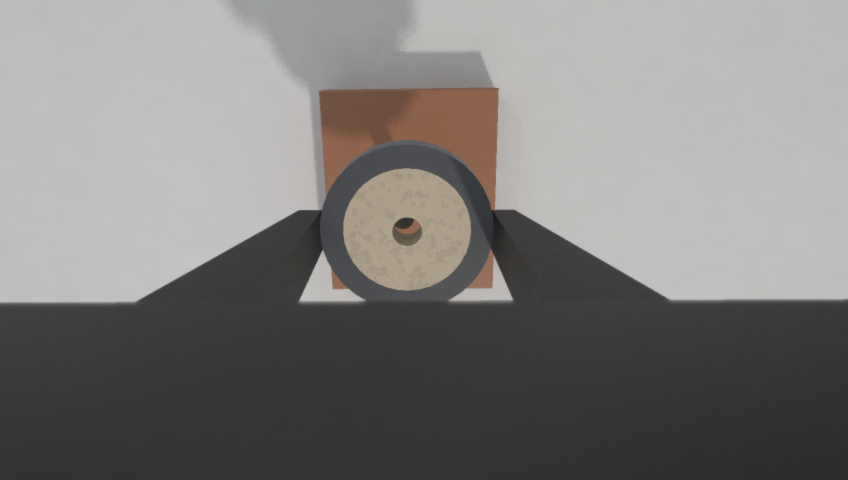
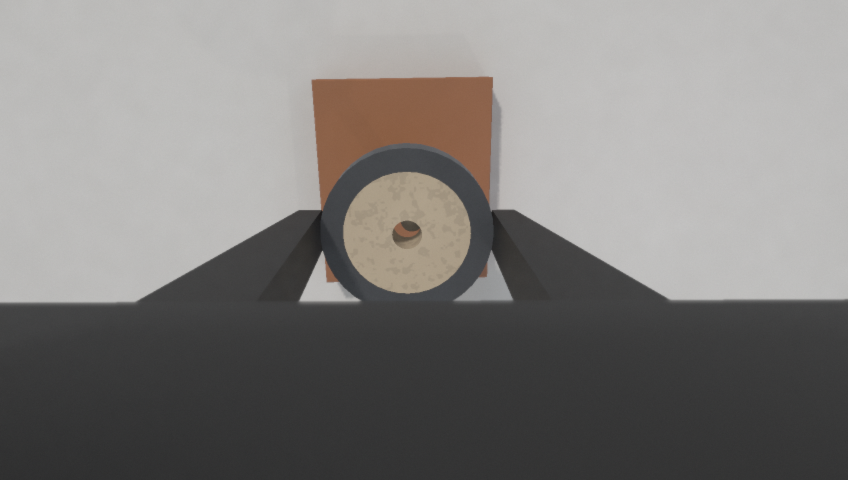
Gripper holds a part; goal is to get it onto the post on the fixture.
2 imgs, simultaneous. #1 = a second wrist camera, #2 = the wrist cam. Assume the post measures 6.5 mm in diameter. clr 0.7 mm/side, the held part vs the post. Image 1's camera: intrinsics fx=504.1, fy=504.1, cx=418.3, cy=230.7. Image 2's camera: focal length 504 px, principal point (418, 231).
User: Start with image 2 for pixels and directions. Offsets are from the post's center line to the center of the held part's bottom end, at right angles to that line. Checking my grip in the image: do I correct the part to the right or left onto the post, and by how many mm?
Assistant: Right, 1.4 mm
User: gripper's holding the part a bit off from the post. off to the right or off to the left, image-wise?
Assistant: to the left
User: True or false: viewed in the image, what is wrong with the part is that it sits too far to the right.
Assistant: False
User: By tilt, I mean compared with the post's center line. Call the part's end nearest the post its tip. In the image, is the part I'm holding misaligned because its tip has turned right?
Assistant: Yes
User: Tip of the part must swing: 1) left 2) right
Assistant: 1
